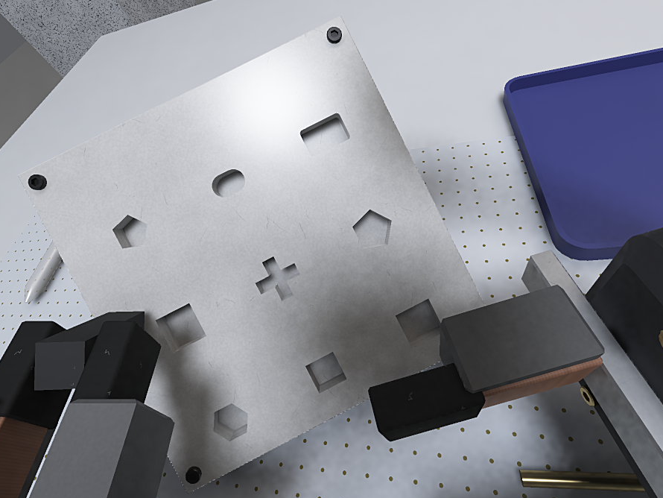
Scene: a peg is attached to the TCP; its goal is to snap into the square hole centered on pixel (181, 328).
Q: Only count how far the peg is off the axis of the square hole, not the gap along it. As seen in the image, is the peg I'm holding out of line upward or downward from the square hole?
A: upward

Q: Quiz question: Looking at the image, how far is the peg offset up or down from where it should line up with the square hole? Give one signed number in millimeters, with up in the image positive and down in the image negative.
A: +1.1 mm

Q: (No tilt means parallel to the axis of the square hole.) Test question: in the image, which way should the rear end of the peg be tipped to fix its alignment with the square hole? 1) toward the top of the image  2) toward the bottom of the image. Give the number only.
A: 2

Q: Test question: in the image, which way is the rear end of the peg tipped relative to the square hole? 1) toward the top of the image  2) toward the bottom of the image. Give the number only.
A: 1

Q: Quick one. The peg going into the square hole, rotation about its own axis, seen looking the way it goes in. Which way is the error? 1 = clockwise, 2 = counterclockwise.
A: 1

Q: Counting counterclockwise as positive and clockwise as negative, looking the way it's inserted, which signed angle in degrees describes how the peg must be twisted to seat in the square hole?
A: 27°

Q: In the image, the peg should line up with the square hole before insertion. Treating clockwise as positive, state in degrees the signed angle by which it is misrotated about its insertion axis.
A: +27°

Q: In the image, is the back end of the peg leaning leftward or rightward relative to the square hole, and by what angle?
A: Rightward, 3°

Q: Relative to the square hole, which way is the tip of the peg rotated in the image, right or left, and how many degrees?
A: Left, 3 degrees

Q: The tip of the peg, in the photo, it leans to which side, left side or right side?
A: left

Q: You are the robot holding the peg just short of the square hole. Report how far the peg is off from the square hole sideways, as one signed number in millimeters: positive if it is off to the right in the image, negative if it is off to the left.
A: -16.6 mm
